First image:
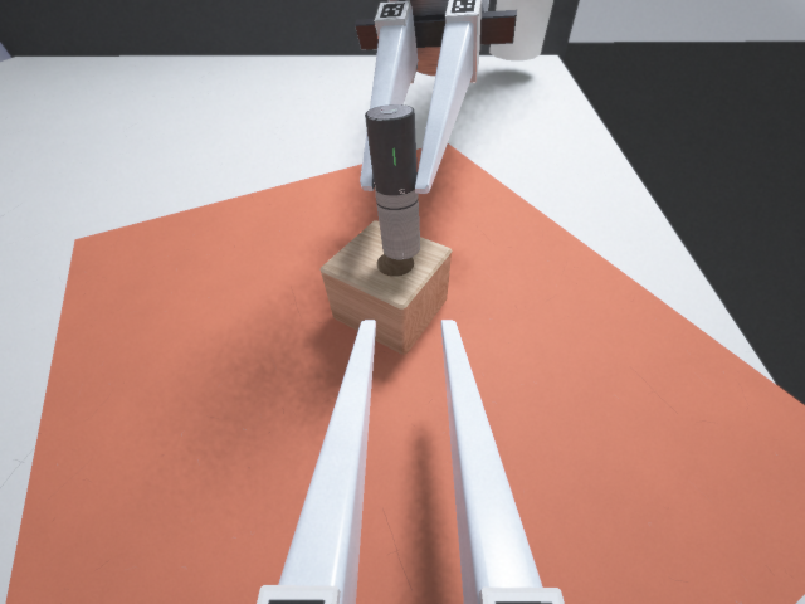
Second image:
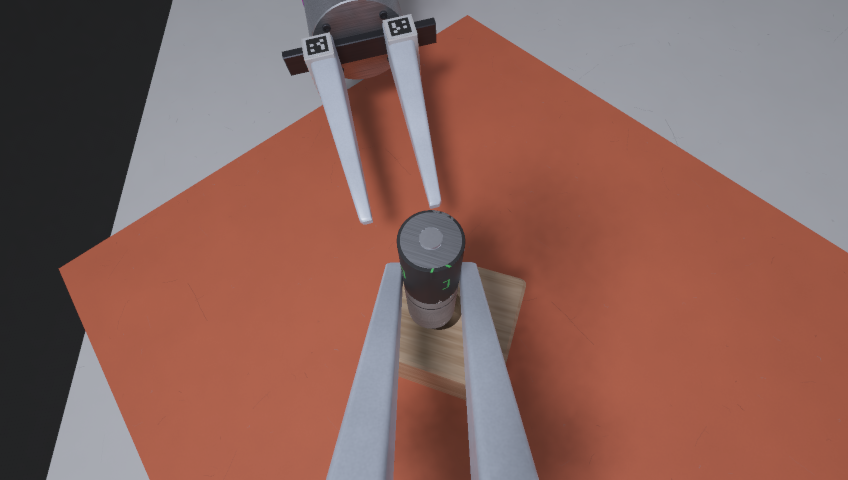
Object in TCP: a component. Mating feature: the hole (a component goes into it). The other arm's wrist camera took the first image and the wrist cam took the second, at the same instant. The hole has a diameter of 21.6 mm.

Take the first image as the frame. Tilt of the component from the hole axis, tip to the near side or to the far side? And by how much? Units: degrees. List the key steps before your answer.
If it were straight, the component would be seen about 50° from end-on
It's seen about 55° from end-on
Its tail end leans 55 - 50 = 5° to the far side, so its tip points to the near side
Answer: 5° to the near side

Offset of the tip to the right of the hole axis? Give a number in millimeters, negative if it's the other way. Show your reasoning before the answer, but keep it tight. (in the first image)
Tip at [401, 248], hole at [395, 263]
Gap along the axis ≈ 9.3 mm
Pushed straight in, it lands at [402, 261]
Its miss has a component of 6.8 px right
Scale that way ≈ 1.74 px/mm
Offset = 6.8 / 1.74 = 3.9 mm
Answer: 3.9

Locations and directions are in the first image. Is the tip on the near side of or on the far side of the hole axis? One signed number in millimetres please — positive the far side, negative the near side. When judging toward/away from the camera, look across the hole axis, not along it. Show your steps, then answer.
The first image: tip at [401, 248], hole at [395, 263]
The second image: tip at [431, 305], hole at [439, 307]
Let g be the gap along the axis, d the offset away from the first image's camera, and s the offset to the right in the first image
s ≈ 3.9 mm
In the first image it looks 7.8 mm out along the axis: 0.74 g + 0.67 d - 0.01 s = 7.8
In the second image it looks 1.3 mm out along the axis: 0.34 g - 0.93 d - 0.15 s = 1.3
Solving: g = 9.3 mm, d = 1.4 mm
Answer: 1.4

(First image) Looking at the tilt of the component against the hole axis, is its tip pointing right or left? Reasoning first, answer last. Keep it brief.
Tip at [401, 248]
50 mm back along its center line: [393, 159]
If it were straight, that would be at [398, 162]
The difference has a component of 4.7 px left
At about 2.2 px/mm, that's 4.7 / 2.2 = 2.1 mm
Its tail end leans asin(2.1 / 50) = 2° that way, so its tip points right
Answer: right
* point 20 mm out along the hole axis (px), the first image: [393, 235]
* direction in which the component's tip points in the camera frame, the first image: [0.07, 0.72, 0.69]
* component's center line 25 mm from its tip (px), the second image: [431, 287]
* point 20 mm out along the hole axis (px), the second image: [437, 291]
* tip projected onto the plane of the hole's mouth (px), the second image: [432, 312]
